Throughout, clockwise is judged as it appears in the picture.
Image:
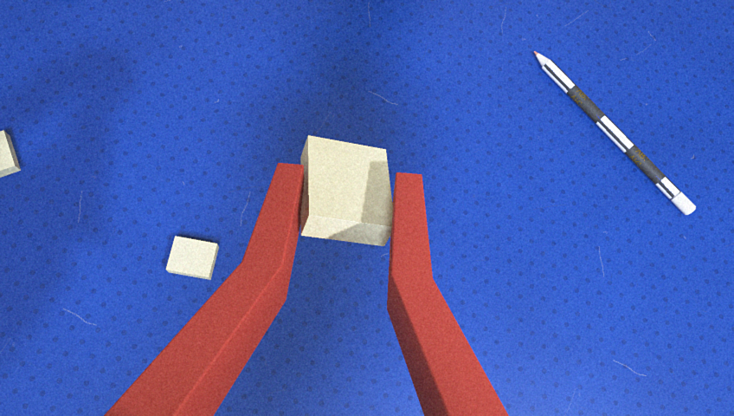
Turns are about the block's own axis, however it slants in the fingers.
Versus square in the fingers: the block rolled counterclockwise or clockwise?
clockwise
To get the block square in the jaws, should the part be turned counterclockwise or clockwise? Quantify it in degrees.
counterclockwise, 16°
